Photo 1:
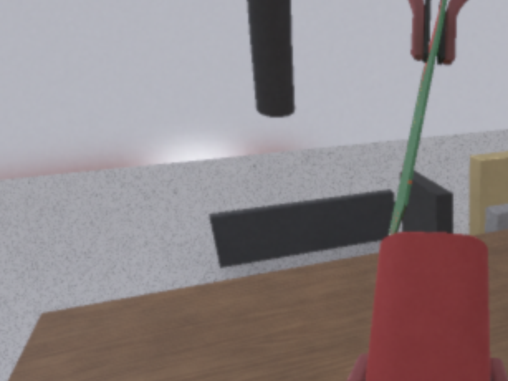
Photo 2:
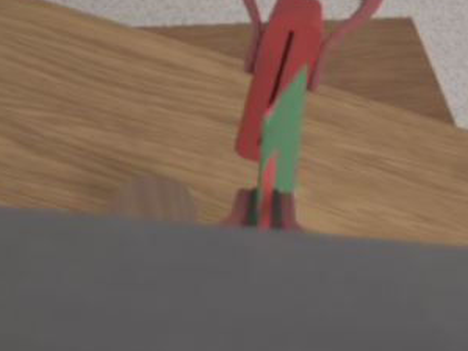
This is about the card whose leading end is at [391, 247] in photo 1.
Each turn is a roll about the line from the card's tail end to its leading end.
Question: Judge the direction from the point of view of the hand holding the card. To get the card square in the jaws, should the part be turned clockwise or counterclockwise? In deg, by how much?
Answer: 0 degrees
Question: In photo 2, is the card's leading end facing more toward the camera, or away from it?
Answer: Away
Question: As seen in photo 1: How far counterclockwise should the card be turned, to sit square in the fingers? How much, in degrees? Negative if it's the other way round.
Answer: 0
